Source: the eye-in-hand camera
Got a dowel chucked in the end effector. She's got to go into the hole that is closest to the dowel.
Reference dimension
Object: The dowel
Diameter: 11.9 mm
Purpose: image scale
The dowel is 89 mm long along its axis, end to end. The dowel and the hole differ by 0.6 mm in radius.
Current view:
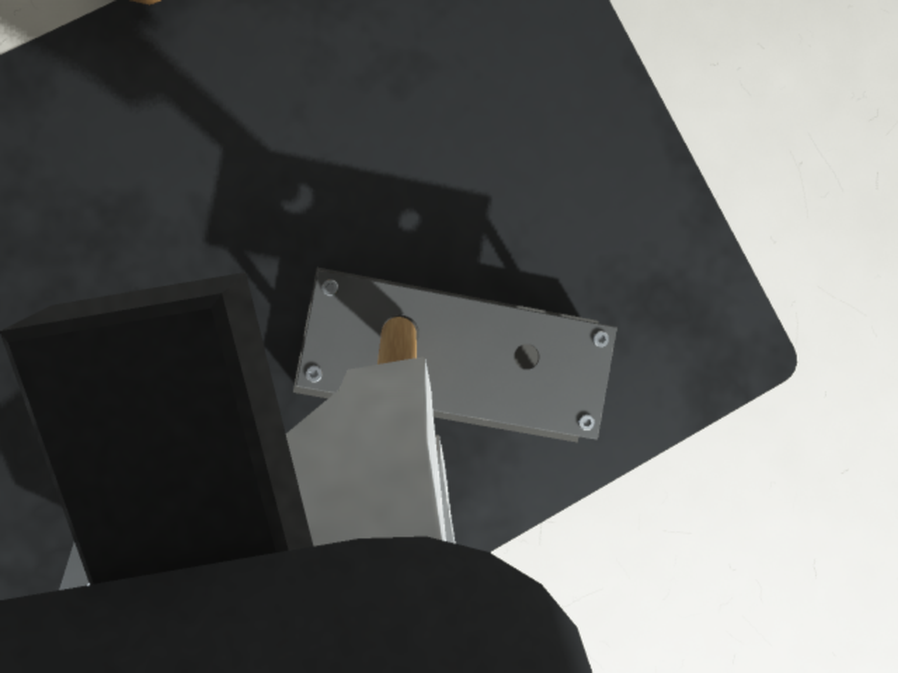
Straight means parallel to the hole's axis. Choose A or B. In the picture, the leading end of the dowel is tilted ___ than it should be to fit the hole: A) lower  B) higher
B
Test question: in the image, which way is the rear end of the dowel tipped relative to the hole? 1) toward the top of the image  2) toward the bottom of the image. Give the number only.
2
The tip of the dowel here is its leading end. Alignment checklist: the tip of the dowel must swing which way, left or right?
left
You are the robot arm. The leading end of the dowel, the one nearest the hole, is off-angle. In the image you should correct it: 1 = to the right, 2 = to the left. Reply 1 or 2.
2
